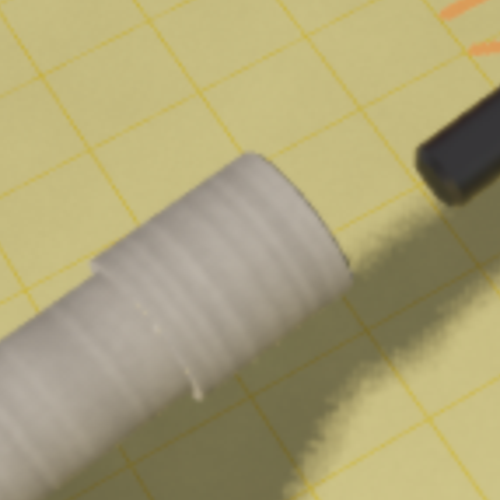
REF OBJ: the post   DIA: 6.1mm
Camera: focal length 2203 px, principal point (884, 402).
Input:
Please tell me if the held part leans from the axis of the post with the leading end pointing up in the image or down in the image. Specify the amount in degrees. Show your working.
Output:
Leading end at (300, 219)
20 mm back along its center line: (83, 375)
If it were straight, that would be at (85, 378)
The difference has a component of 3.2 px up in the image
At about 13.85 px/mm, that's 3.2 / 13.85 = 0.2 mm
Its rear end leans asin(0.2 / 20) = 1° that way, so its leading end points down in the image
So: Down, 1°
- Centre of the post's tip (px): (433, 182)
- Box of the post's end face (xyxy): [413, 158, 452, 206]
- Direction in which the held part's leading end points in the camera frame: [0.71, -0.61, 0.35]
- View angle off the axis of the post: 75°
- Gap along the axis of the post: 10.9 mm
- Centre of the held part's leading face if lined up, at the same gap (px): (325, 262)
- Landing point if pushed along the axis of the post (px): (410, 138)
